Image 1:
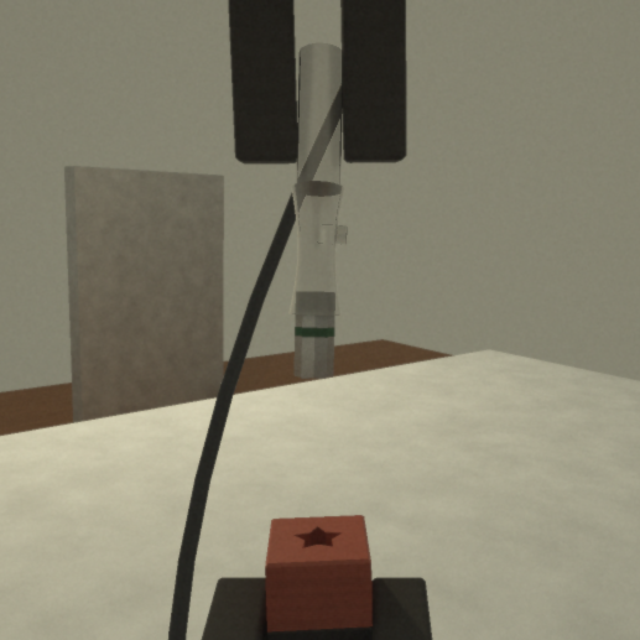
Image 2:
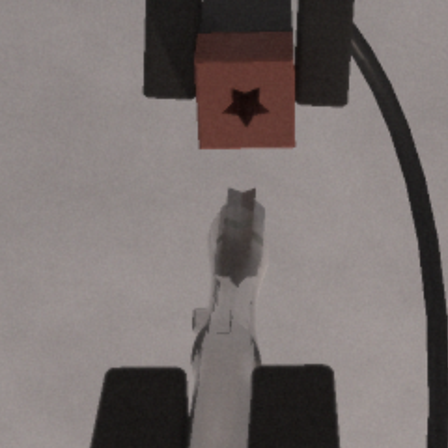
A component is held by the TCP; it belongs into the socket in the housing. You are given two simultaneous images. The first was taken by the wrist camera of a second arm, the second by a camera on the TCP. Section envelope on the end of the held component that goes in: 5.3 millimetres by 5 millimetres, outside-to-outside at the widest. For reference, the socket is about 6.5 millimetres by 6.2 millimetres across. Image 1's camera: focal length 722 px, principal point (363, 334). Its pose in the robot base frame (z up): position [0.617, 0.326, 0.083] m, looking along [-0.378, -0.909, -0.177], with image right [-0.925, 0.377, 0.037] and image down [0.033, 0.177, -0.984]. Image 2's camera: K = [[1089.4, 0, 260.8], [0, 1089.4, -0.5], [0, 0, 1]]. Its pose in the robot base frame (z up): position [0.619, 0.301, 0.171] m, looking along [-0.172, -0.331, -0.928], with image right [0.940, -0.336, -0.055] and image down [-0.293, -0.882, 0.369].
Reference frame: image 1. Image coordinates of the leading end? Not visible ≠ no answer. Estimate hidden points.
(313, 377)

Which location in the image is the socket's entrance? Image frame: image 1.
(318, 537)

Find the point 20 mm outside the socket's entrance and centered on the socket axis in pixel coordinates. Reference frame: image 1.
(314, 394)

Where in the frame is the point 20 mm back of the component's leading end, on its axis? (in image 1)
(317, 224)

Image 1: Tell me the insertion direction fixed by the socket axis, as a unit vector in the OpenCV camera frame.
[0.01, 0.98, 0.19]

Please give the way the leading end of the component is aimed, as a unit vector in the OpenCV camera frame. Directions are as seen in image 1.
[-0.03, 1.00, 0.04]

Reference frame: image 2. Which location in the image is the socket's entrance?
(245, 105)

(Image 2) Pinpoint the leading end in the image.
(242, 201)

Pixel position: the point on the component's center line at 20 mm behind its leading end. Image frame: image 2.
(230, 330)

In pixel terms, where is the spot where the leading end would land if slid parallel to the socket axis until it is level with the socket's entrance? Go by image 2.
(246, 115)

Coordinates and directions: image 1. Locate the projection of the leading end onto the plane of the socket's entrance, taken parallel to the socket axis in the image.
(317, 532)

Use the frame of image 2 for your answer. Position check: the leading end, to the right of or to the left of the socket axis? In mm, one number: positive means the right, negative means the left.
0.1

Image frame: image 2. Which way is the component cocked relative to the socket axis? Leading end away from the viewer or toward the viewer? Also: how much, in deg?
8.4 degrees toward

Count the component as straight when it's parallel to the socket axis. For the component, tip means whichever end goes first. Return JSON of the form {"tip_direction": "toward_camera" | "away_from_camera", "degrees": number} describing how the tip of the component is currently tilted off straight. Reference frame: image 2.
{"tip_direction": "toward_camera", "degrees": 8.4}

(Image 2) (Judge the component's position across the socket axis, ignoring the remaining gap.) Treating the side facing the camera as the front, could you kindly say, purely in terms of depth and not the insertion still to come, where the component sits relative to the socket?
Behind it

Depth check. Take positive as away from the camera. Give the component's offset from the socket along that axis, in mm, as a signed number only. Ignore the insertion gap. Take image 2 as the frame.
+1.5

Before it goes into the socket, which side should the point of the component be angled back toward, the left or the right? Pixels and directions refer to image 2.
It should be angled back toward the left.

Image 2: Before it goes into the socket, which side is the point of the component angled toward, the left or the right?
It's angled toward the right.
